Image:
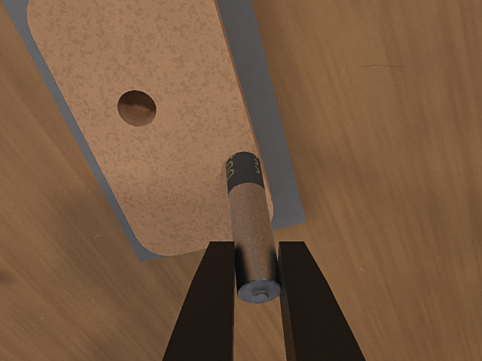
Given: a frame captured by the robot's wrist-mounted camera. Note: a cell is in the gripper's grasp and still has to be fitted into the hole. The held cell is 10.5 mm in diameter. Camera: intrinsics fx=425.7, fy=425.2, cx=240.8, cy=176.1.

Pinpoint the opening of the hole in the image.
[136, 108]
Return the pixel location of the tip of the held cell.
[242, 164]
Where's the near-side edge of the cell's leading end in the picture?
[246, 151]
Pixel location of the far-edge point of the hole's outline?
[135, 126]
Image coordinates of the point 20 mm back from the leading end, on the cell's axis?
[249, 213]
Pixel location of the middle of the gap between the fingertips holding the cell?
[256, 257]
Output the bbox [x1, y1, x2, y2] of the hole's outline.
[117, 90, 156, 126]
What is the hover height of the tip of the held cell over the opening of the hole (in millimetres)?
5
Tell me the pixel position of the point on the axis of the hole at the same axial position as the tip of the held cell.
[133, 115]
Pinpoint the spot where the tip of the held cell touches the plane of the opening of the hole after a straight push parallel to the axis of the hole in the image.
[242, 155]
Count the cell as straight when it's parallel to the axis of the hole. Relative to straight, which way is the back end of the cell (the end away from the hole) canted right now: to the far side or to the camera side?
Far side
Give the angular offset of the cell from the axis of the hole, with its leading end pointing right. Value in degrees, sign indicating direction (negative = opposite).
-5
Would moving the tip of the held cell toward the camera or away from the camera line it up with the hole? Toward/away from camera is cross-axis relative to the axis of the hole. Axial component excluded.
Toward
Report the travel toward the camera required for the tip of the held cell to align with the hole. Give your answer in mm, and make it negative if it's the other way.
+10
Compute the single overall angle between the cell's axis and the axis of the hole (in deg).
14
